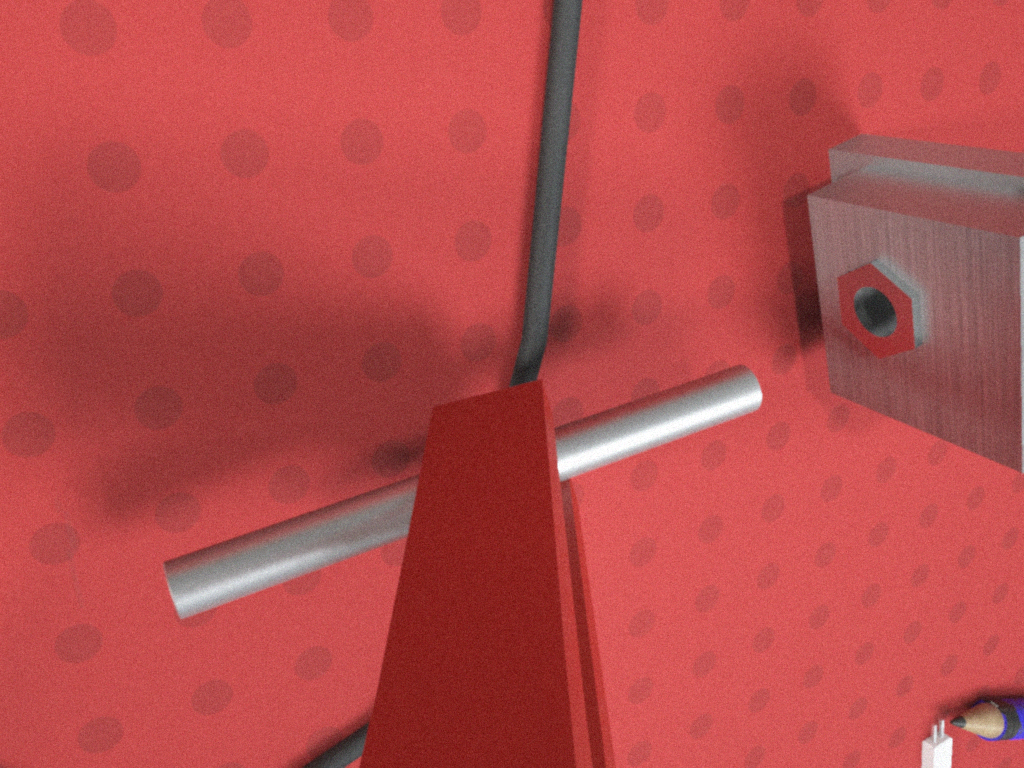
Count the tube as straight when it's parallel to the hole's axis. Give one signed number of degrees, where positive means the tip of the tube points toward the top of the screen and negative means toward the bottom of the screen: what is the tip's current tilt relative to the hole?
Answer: -8.5
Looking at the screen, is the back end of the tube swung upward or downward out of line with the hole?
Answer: upward
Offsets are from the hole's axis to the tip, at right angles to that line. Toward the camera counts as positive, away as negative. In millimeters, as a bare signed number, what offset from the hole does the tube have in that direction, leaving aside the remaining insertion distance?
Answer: -0.7
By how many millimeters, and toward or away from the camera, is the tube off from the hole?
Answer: 0.7 mm away from the camera.
